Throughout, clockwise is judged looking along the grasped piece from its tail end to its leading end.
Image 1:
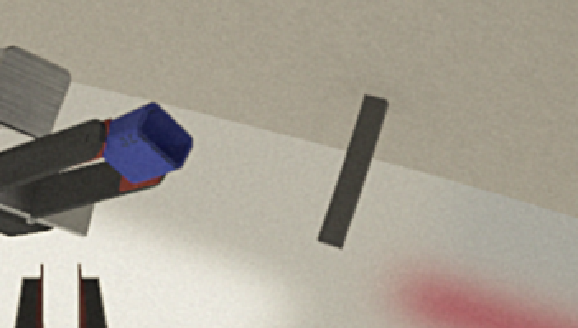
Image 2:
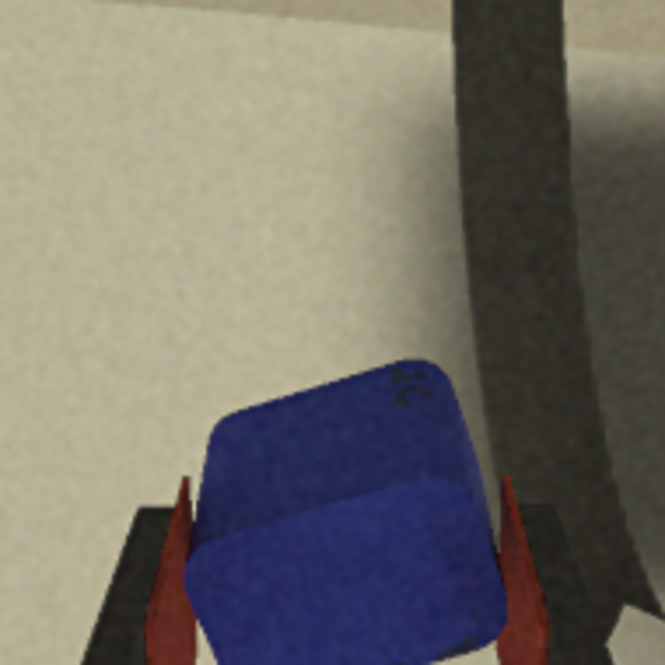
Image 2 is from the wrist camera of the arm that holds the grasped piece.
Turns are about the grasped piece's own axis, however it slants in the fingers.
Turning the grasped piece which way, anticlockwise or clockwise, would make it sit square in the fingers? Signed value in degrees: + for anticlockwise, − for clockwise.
-18

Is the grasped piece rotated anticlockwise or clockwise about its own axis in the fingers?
Anticlockwise
